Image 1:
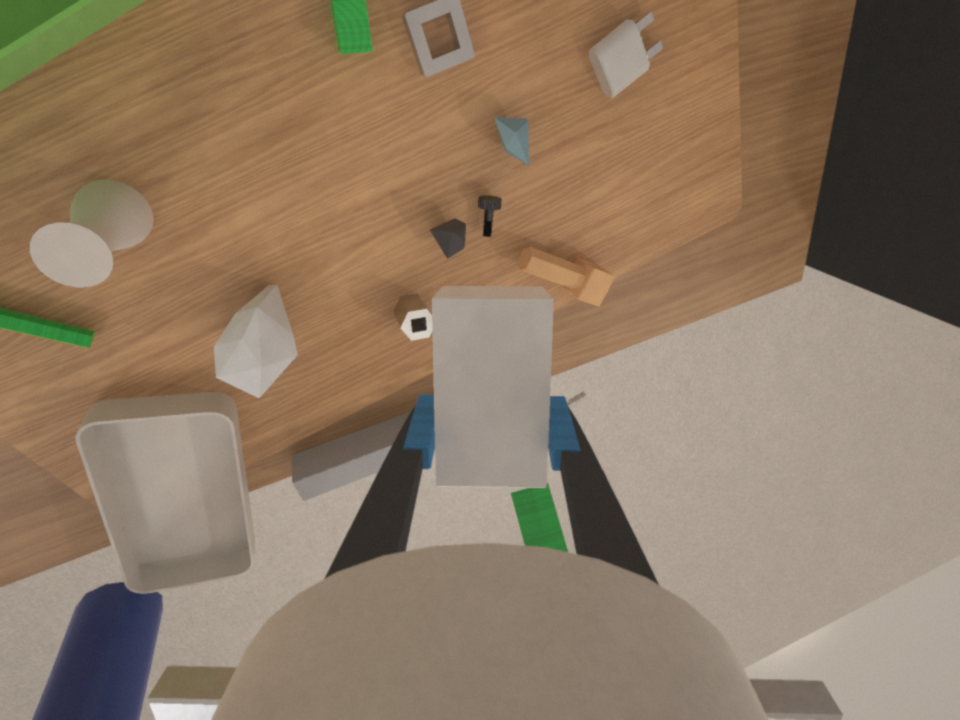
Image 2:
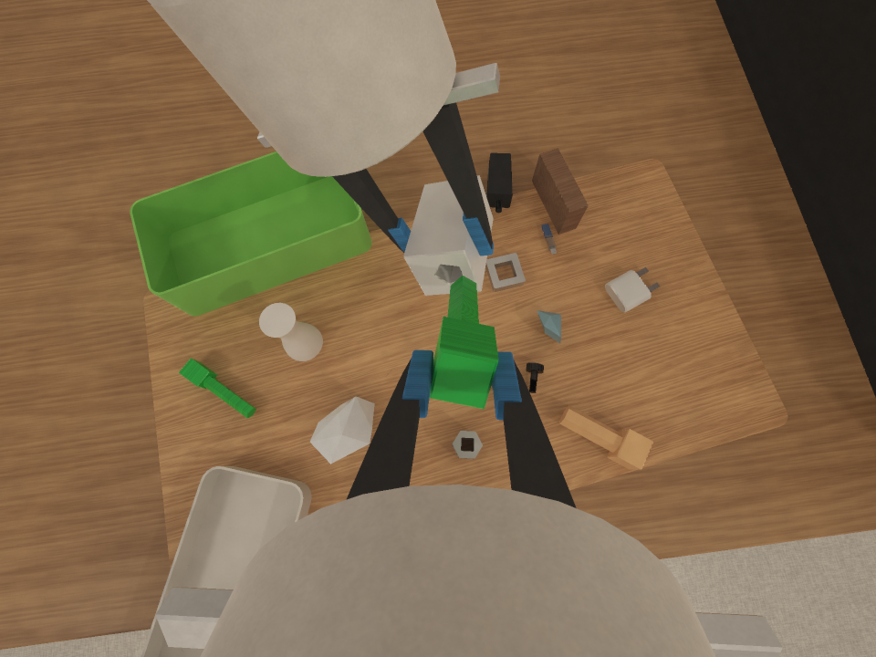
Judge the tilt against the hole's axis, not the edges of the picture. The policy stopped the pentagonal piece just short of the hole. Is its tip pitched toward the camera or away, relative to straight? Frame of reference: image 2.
Its tip is pitched away from the camera.

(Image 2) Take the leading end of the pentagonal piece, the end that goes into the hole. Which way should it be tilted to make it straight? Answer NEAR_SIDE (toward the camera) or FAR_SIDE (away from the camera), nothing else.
NEAR_SIDE

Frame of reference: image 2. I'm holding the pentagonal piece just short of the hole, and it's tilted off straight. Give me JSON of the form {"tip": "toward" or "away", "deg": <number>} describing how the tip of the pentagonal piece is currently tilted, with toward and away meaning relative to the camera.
{"tip": "away", "deg": 33}

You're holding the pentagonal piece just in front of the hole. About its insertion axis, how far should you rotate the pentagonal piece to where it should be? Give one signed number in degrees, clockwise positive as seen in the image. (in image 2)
-27°

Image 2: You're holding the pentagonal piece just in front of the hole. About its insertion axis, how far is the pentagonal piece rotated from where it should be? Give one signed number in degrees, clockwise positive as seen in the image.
+27°

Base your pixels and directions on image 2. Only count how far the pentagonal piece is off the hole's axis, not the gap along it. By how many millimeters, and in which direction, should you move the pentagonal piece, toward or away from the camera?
2.4 mm away from the camera

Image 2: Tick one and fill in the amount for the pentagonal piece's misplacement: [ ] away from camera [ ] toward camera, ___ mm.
Toward camera, 2.4 mm

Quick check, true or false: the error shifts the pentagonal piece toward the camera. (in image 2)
True

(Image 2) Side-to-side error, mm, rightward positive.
8.9 mm

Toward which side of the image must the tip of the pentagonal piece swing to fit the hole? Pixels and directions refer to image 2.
Right
